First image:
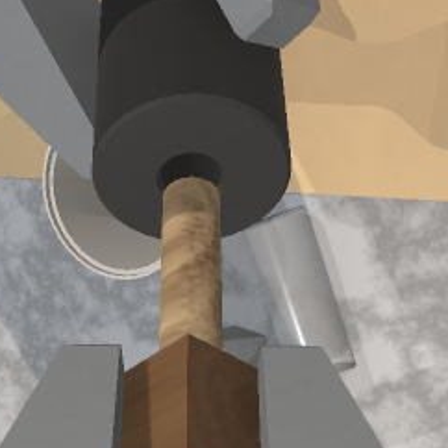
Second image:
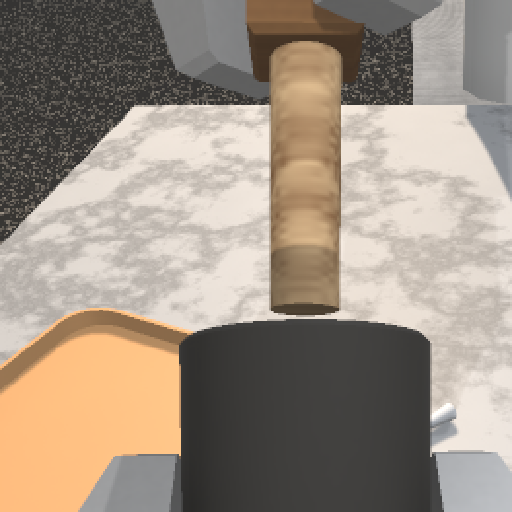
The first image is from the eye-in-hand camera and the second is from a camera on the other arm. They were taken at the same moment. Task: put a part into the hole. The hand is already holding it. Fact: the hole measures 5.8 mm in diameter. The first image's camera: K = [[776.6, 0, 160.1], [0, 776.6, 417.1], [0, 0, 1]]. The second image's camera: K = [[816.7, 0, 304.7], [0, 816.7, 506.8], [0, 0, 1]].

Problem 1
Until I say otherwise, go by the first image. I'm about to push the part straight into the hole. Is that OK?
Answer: Yes. It's lined up and straight, so slide it straight in.
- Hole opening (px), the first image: x=191, y=179
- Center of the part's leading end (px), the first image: x=191, y=198
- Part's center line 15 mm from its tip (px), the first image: x=191, y=331
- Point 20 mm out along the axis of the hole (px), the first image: x=195, y=358
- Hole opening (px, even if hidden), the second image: x=304, y=341
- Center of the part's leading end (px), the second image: x=304, y=309
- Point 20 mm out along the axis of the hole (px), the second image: x=302, y=74
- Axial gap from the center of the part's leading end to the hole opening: 2.4 mm
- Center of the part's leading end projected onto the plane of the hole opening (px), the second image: x=304, y=341
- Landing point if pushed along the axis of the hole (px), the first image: x=191, y=178
